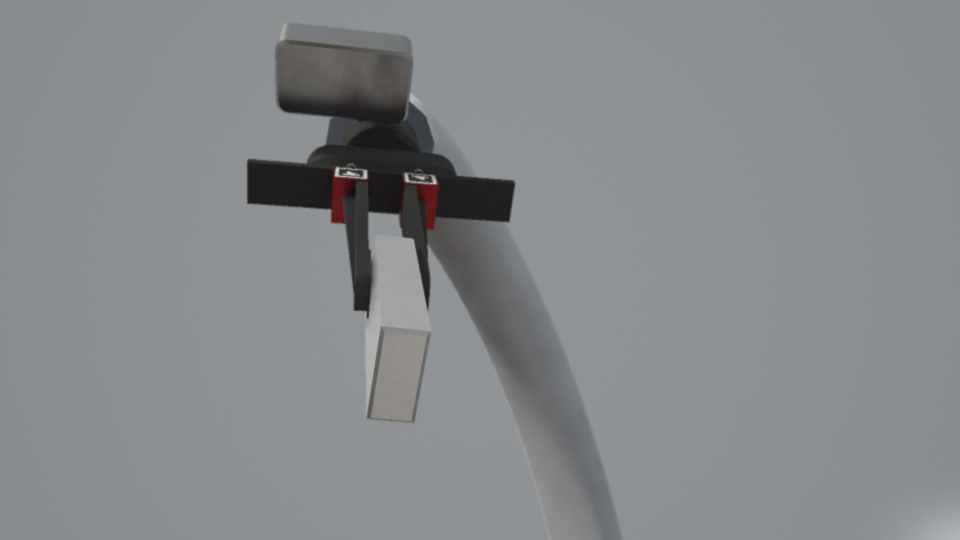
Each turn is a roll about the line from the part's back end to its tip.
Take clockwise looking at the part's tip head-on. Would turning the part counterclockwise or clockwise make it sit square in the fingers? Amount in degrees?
Counterclockwise, 4°

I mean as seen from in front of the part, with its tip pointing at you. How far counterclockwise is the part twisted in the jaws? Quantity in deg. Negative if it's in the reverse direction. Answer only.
-4
